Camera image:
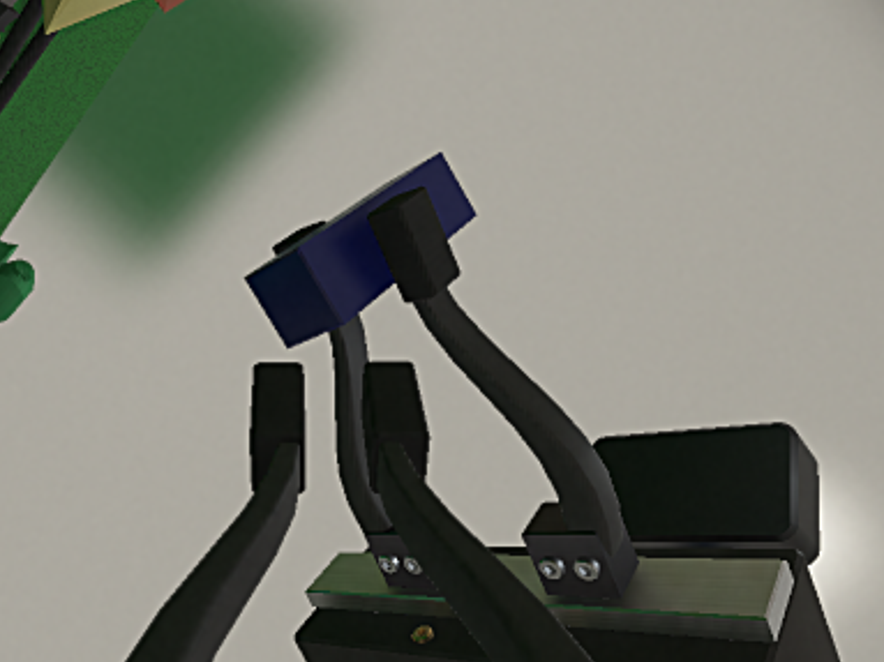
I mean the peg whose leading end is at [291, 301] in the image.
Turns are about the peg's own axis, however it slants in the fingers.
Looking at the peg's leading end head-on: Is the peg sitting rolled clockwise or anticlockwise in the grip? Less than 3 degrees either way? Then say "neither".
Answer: anticlockwise
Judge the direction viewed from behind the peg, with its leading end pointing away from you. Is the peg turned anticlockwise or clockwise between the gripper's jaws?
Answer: clockwise
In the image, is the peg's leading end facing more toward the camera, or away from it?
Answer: toward
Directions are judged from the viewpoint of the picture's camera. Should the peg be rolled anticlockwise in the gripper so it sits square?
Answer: no
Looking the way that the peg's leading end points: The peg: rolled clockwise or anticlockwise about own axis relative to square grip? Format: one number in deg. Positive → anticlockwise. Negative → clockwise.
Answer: -8
